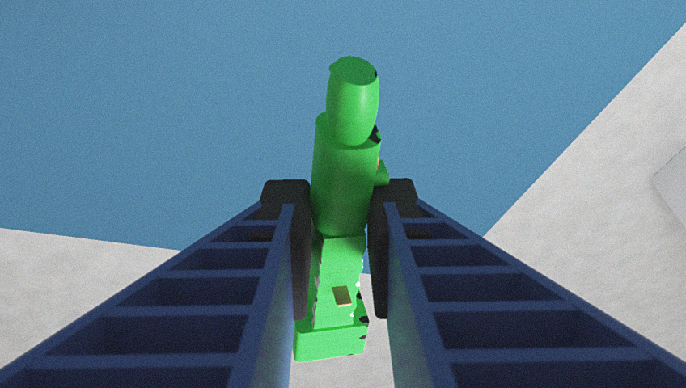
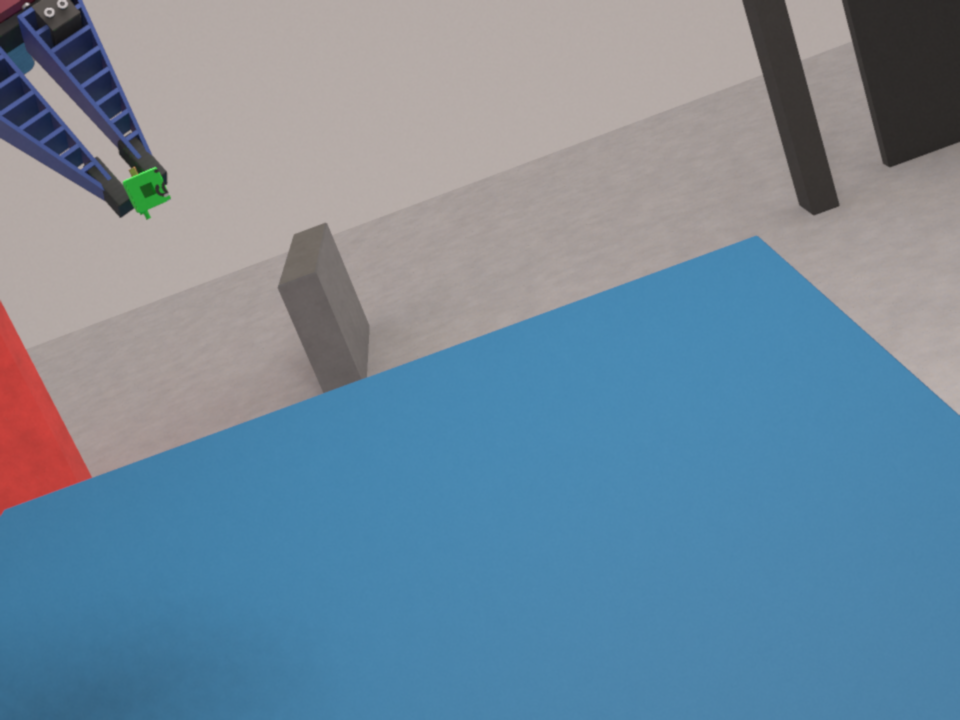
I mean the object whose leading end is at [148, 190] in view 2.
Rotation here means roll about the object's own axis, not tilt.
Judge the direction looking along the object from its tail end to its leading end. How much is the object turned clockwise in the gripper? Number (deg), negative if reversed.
-12.3
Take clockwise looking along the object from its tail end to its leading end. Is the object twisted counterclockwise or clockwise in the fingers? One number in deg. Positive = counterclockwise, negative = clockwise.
12.3
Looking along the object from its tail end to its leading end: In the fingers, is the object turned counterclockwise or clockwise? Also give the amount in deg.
counterclockwise, 12.3 deg
